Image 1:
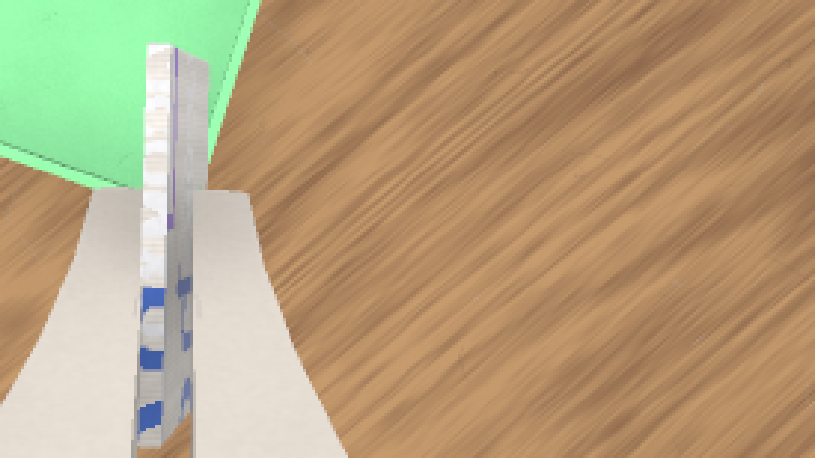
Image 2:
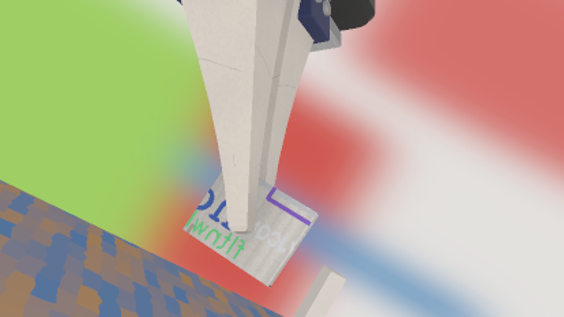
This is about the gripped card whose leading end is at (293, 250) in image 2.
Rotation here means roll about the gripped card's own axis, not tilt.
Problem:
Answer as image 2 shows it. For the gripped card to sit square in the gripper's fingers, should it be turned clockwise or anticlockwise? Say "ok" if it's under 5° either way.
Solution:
Anticlockwise
